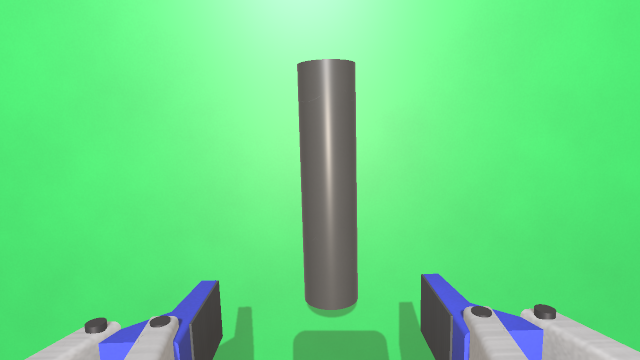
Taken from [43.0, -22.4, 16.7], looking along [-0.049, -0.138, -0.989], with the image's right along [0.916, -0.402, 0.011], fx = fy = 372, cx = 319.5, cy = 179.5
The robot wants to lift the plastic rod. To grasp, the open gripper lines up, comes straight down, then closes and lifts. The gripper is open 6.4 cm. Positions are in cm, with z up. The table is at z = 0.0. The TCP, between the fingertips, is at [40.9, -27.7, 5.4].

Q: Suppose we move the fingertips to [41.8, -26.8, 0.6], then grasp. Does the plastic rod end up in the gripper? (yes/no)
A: yes

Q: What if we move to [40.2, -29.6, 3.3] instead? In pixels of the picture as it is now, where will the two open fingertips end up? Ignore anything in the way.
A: [240, 329] and [406, 324]

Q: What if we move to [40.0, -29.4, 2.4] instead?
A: [238, 316] and [395, 311]

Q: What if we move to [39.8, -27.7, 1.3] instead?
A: [223, 271] and [371, 266]

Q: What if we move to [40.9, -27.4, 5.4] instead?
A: [216, 300] and [417, 294]
